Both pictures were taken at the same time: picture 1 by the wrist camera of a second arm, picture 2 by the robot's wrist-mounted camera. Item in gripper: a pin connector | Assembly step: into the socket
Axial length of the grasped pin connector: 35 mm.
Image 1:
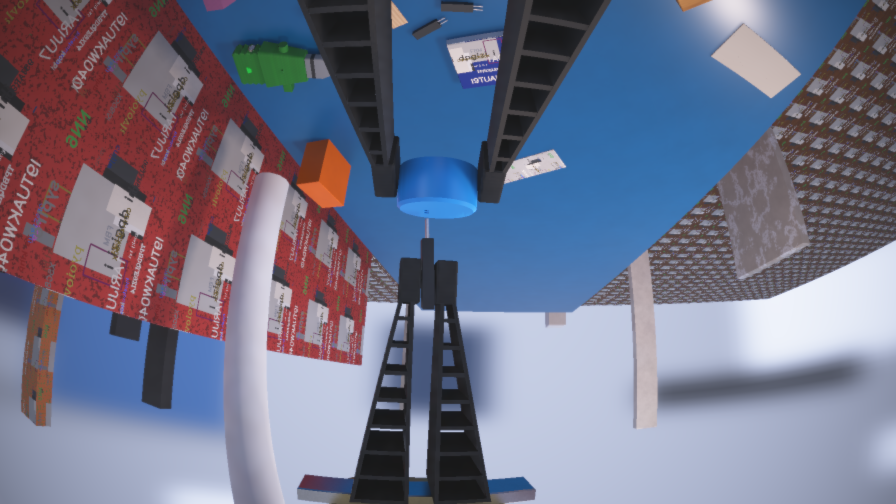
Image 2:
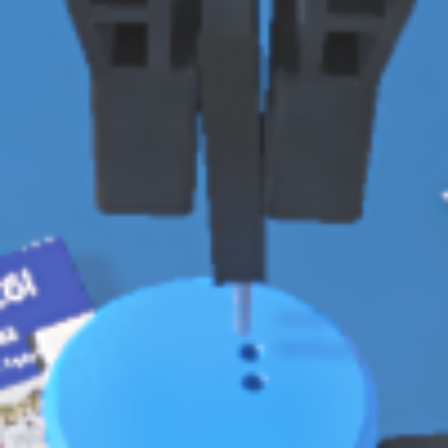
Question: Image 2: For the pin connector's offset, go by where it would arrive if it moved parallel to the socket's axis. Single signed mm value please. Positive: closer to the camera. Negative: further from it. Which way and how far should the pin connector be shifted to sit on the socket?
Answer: 4.3
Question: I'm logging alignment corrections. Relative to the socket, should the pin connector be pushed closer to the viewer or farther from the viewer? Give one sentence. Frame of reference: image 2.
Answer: It should be pushed closer to the viewer.
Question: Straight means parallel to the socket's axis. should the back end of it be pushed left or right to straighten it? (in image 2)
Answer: right
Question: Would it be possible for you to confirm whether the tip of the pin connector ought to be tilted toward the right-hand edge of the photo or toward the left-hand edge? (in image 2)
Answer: It ought to be tilted toward the left-hand edge.
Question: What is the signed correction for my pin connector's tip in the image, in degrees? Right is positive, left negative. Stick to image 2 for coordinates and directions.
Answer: -4°
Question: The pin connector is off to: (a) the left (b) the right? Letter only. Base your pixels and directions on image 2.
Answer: a
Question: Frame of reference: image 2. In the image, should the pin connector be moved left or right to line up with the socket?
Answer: Right
